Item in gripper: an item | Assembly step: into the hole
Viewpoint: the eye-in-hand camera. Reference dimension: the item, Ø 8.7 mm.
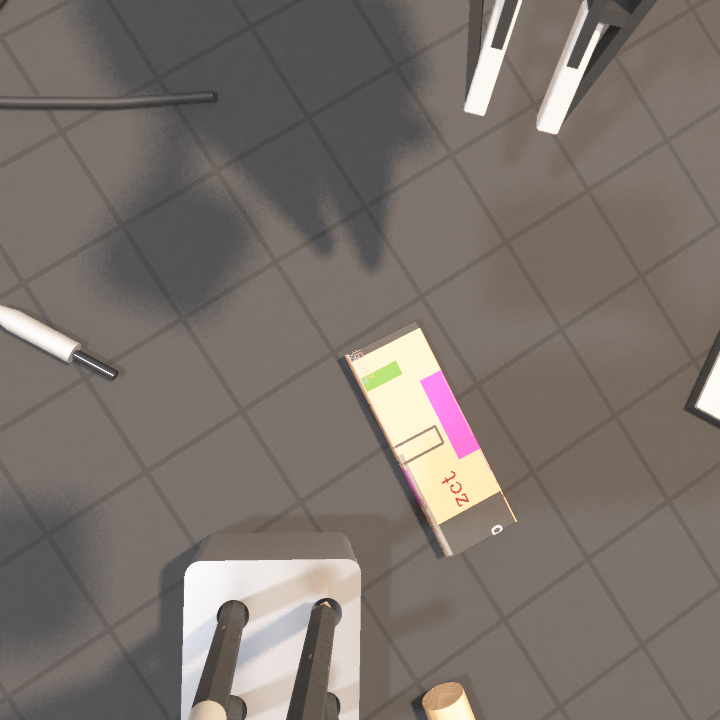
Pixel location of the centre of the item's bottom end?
[326, 602]
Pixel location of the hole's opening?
[326, 613]
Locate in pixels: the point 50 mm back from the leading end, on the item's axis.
[314, 667]
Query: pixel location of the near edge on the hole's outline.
[323, 598]
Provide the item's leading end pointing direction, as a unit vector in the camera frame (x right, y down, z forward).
[0.01, 0.04, 1.00]
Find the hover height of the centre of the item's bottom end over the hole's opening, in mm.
0.2 mm
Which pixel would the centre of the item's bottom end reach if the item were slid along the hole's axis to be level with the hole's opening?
[326, 602]
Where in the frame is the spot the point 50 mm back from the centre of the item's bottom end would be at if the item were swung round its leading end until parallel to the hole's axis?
[337, 667]
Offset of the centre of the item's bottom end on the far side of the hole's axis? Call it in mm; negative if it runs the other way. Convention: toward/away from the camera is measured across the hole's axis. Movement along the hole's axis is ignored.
-3.8
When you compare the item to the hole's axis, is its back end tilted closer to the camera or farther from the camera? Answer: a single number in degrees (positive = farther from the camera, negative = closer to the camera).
-1
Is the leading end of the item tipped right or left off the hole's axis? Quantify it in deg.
Right, 7°
